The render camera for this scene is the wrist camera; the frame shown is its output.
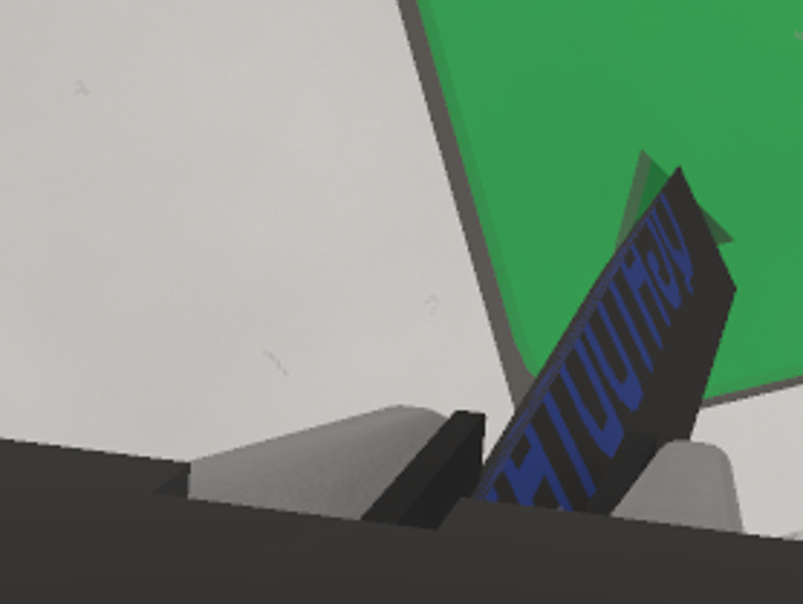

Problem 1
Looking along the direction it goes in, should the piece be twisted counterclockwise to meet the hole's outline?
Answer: Yes.
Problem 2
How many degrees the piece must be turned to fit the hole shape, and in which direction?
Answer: 20° counterclockwise
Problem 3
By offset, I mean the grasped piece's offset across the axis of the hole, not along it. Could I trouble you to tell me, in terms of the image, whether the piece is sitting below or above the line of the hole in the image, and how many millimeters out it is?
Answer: Above, 0.7 mm
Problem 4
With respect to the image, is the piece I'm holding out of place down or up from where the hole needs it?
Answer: up
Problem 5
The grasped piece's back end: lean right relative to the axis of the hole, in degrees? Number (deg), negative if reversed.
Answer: -1
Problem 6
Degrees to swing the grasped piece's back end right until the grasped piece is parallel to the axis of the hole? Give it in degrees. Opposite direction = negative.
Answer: 1
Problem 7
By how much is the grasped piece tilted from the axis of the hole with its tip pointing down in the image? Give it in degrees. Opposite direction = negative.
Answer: -1
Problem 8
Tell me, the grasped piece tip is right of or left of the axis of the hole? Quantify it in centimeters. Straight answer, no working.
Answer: 0.24 cm right
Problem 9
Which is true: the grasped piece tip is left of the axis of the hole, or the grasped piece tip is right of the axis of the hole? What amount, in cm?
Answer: 0.24 cm right
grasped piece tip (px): [671, 242]
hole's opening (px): [661, 220]
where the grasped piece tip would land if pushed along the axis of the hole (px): [683, 214]
